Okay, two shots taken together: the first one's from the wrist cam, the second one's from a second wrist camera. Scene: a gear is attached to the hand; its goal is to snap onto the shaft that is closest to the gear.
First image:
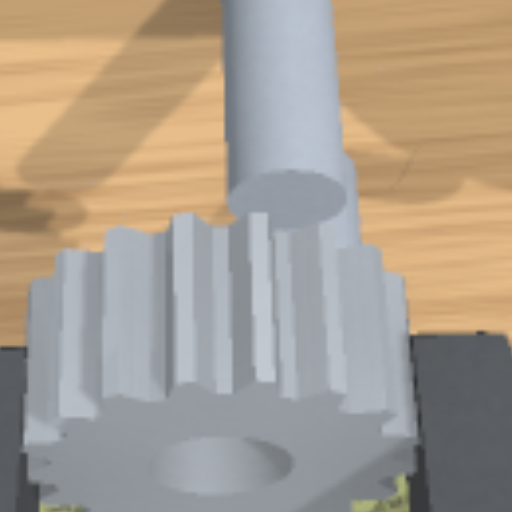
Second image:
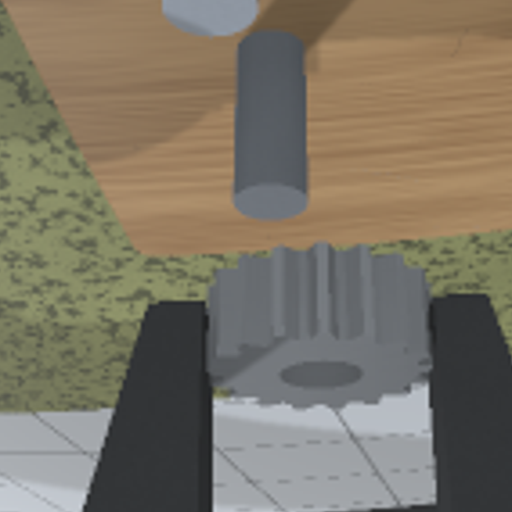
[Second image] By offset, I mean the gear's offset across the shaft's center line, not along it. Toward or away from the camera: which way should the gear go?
Toward the camera

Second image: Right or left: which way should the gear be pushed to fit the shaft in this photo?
It should be pushed to the left.

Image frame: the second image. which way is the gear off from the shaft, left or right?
right

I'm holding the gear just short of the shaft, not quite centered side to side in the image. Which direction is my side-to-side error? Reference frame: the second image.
Rightward.
